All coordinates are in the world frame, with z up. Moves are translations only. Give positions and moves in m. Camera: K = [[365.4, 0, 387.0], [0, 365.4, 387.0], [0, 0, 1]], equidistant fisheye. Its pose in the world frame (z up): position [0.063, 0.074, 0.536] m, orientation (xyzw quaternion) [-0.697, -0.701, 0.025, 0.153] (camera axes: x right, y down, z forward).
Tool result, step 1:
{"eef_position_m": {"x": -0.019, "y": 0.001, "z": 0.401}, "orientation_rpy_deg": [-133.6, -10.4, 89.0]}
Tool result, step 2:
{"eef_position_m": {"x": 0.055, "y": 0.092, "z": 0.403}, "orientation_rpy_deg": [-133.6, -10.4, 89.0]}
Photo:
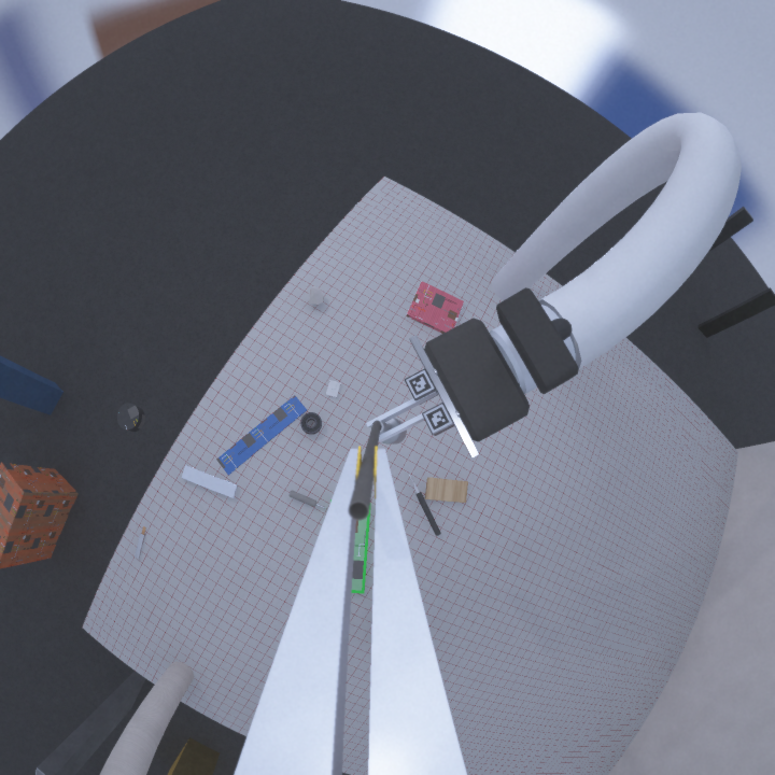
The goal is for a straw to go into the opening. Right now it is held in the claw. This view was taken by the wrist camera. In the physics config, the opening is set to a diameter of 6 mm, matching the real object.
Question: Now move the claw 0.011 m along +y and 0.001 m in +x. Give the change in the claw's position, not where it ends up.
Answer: {"x": 0.001, "y": 0.011, "z": 0.000}
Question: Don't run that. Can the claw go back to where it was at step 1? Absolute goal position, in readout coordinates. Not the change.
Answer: {"x": -0.019, "y": 0.001, "z": 0.401}
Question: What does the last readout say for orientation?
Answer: [-133.6, -10.4, 89.0]
